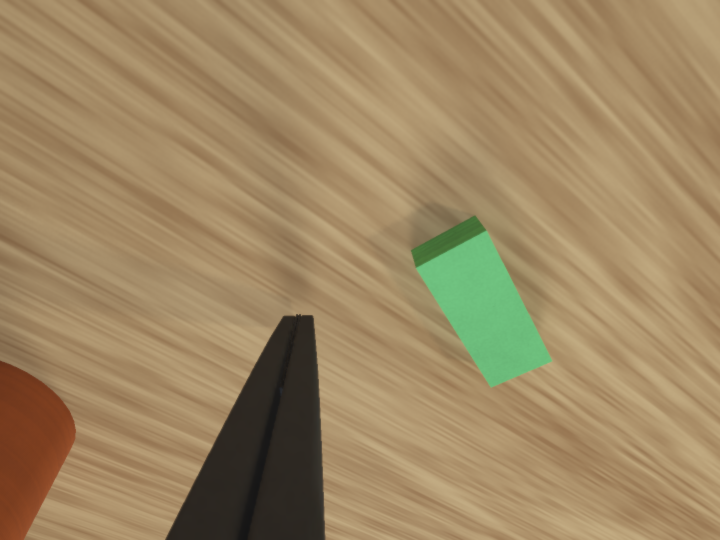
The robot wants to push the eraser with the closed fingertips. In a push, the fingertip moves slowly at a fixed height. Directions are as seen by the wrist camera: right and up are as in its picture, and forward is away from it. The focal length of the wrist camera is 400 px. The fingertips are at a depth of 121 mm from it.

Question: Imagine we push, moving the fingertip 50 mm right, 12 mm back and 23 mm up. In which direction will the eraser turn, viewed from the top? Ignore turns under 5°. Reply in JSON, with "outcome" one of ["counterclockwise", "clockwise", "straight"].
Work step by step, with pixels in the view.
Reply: The push goes from (300, 327) to (478, 251).
In the view, it goes mostly right.
The center of mass is at (483, 307).
The push's line passes above the center of mass.
Pushing right, above the center of mass, turns it clockwise.
Answer: {"outcome": "clockwise"}

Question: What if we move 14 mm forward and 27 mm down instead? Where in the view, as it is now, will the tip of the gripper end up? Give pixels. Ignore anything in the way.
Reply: (306, 400)

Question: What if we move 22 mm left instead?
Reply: (228, 327)
